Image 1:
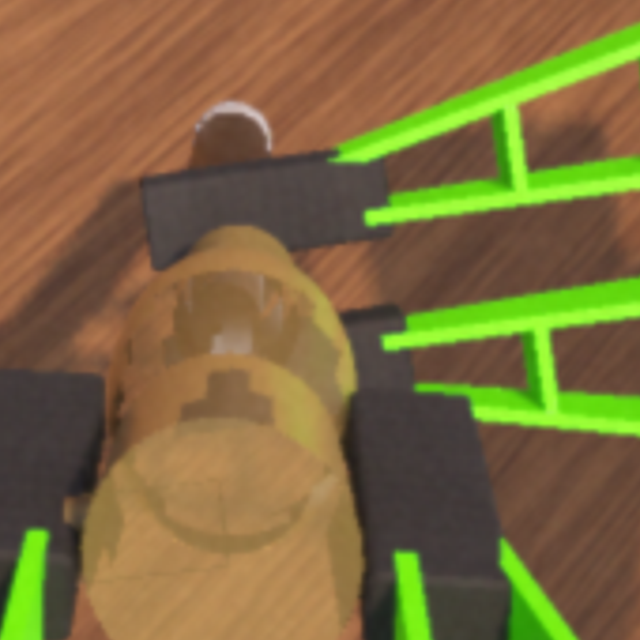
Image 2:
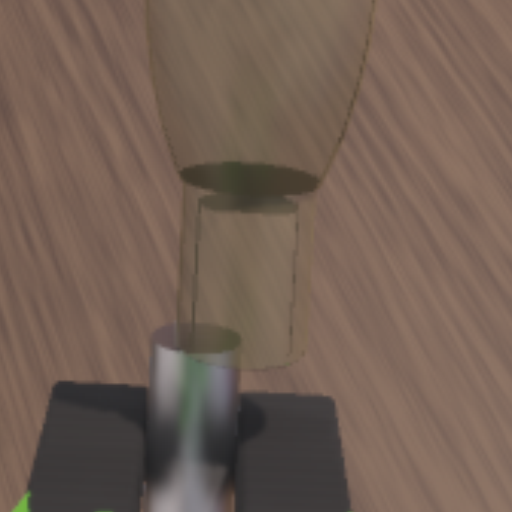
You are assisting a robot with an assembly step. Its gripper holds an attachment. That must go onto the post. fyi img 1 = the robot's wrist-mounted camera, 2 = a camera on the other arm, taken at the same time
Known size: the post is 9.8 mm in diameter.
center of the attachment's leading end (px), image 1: x=238, y=282
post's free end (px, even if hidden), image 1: x=221, y=323
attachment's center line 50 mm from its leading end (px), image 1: x=230, y=415
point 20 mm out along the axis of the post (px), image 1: x=218, y=372
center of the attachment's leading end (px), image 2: x=240, y=347
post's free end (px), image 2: x=196, y=337
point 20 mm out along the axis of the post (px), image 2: x=205, y=155
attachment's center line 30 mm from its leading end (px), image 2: x=256, y=67
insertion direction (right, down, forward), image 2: [-0.05, 0.99, 0.10]
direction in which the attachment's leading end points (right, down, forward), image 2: [-0.05, 0.99, 0.10]
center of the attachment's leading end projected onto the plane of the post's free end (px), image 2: x=240, y=349
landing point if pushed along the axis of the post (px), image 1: x=238, y=281
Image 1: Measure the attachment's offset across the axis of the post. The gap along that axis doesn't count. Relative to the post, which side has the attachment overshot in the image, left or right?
Right
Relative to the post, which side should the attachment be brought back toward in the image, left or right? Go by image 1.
Left
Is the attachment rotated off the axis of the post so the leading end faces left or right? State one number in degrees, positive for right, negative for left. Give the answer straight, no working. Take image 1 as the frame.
0
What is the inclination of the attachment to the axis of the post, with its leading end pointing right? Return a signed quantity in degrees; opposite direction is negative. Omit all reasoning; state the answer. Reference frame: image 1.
0
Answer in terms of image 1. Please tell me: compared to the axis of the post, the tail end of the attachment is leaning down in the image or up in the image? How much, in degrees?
0°
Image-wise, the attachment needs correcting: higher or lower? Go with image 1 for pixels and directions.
Lower
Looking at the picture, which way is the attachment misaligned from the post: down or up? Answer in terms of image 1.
Up
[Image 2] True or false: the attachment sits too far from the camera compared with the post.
False
